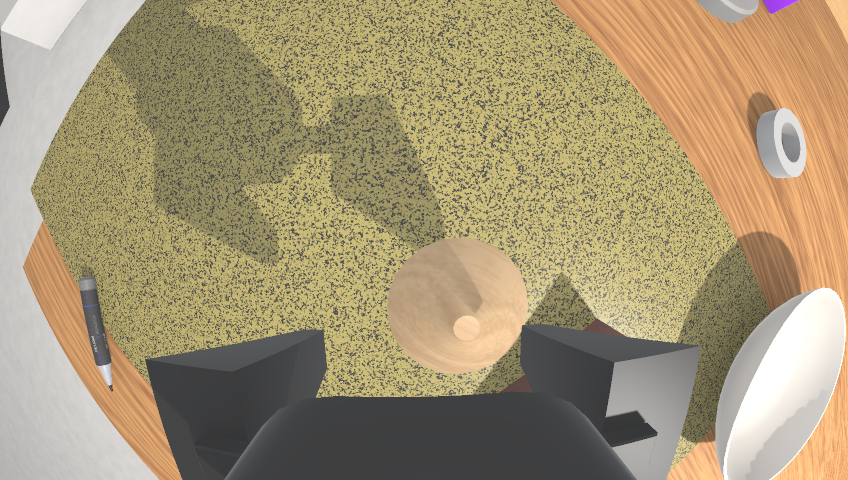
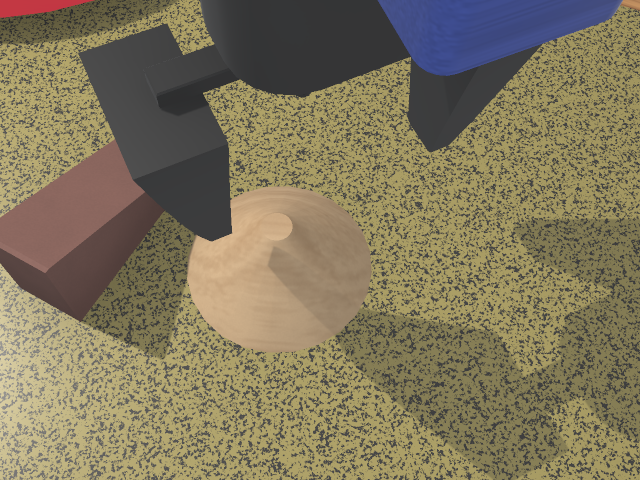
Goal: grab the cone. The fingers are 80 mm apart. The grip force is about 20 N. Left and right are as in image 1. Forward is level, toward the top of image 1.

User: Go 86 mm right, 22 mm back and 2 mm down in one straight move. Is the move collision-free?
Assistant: Yes
